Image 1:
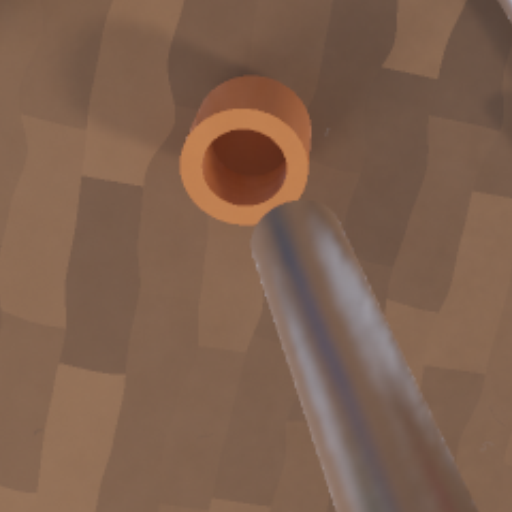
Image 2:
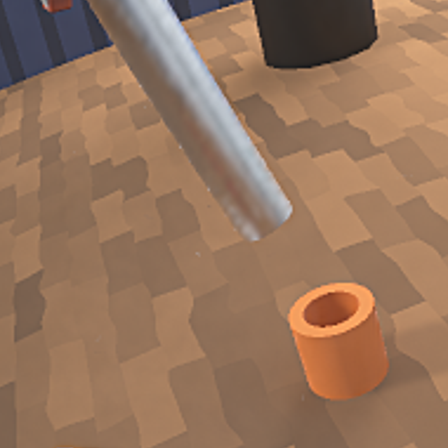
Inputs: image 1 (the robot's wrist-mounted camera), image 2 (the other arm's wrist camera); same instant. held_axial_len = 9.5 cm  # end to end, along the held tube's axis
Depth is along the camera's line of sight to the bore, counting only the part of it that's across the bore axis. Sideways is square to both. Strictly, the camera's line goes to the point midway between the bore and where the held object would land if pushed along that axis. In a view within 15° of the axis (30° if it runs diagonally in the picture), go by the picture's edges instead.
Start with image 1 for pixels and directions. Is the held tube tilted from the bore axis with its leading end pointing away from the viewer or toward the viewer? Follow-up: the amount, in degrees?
toward, 5°
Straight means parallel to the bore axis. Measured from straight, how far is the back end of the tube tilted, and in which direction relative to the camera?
5°, away from the camera
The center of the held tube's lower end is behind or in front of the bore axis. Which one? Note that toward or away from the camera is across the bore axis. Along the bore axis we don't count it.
in front
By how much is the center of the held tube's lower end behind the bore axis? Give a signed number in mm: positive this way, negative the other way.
-2.9
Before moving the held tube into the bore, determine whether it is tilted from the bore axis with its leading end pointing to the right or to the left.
left
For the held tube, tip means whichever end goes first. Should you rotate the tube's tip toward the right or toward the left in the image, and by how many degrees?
Toward the right, 15°
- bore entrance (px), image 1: (244, 168)
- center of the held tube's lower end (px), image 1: (296, 238)
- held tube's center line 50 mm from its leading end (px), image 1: (371, 425)
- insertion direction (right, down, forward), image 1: [-0.15, -0.35, 0.93]
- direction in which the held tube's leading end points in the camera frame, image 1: [-0.38, -0.46, 0.80]
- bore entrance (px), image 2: (331, 308)
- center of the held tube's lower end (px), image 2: (266, 221)
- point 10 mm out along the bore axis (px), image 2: (323, 282)
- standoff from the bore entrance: 37.8 mm
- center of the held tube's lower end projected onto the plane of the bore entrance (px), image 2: (297, 329)
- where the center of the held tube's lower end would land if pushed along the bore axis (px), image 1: (303, 164)
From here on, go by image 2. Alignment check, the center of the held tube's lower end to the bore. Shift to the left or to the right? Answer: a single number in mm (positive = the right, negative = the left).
11.4
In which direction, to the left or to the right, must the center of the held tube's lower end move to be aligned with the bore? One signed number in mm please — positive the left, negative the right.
-11.4
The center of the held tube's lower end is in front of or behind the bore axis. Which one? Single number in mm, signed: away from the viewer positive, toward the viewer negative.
-5.0
